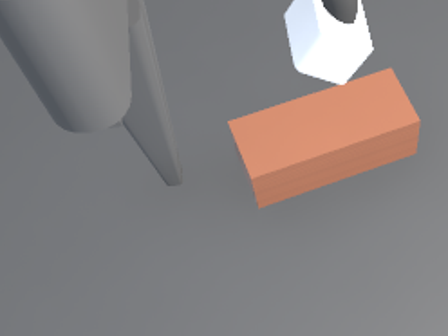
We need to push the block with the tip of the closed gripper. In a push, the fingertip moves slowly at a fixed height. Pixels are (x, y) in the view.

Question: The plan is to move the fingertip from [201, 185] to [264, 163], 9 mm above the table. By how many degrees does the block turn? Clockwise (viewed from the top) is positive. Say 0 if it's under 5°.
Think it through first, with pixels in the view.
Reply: In the view, it goes mostly right.
The center of mass is at [325, 138]. Projected to the push's height, it's at [325, 143].
The push's line passes through the center of mass.
Pushing right, through the center of mass, slides it with almost no turn.
Answer: 0
